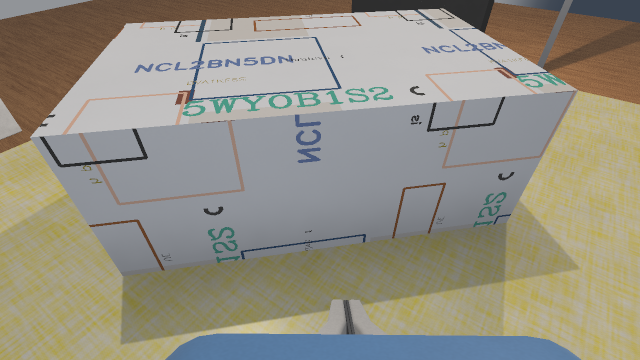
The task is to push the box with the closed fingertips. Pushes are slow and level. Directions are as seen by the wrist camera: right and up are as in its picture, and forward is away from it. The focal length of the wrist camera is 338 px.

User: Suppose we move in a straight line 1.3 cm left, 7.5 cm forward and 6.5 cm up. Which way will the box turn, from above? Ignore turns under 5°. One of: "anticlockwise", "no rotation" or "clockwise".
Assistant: no rotation

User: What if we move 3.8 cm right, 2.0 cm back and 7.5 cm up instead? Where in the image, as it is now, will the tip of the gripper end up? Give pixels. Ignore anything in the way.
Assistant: (462, 114)

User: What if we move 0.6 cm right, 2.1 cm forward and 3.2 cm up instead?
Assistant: (354, 226)

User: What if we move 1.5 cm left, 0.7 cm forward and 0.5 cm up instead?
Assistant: (308, 294)
